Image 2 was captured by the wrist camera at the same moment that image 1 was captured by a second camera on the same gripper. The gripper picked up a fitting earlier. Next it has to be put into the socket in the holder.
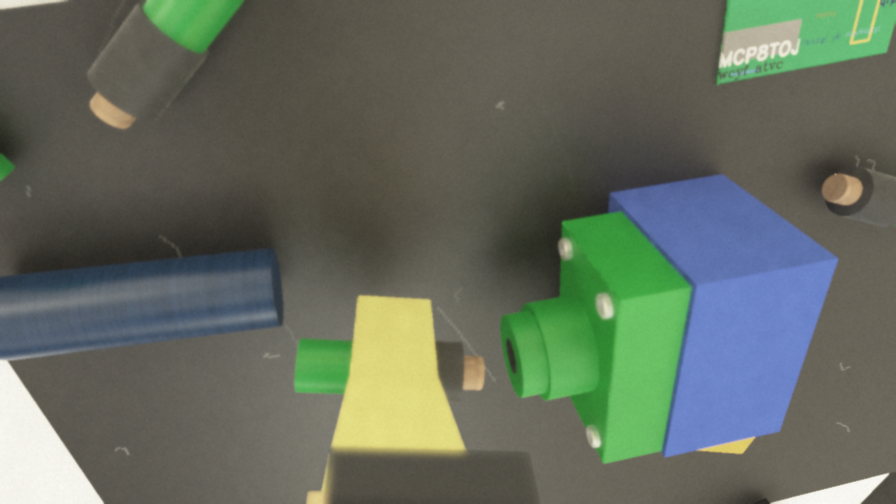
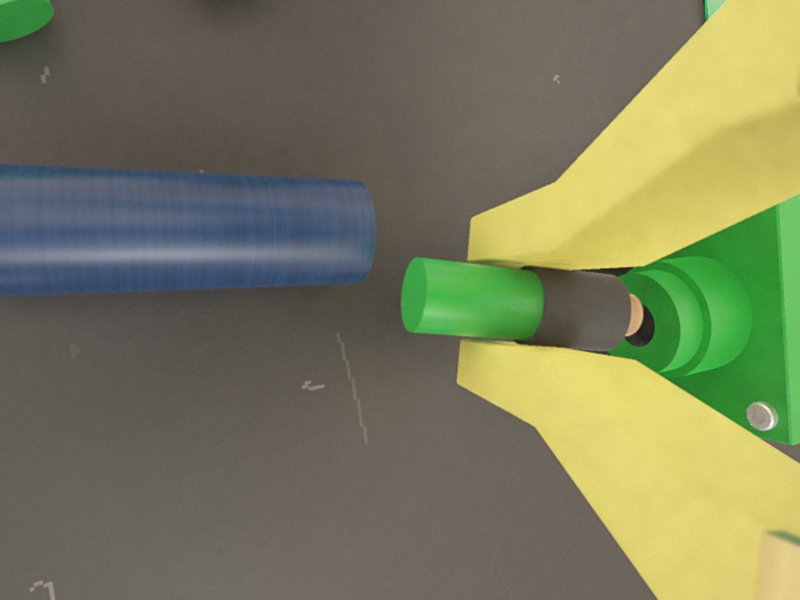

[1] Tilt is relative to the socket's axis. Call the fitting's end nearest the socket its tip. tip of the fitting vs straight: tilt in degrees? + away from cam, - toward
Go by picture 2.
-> -5°

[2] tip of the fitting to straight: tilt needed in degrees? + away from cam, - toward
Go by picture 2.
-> +5°

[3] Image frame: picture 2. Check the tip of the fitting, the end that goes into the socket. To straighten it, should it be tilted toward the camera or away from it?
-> Away from it

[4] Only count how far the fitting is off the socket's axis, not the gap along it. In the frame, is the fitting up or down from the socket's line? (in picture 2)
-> It's up from the line in the frame.

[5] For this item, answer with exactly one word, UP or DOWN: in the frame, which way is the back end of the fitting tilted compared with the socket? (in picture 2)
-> UP

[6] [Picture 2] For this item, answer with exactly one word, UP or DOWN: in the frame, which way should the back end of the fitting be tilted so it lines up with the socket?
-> DOWN

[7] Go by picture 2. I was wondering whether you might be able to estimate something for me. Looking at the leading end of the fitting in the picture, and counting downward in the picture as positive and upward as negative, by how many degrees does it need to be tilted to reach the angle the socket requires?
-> -13°

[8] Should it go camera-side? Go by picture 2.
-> No.

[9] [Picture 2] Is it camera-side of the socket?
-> Yes.
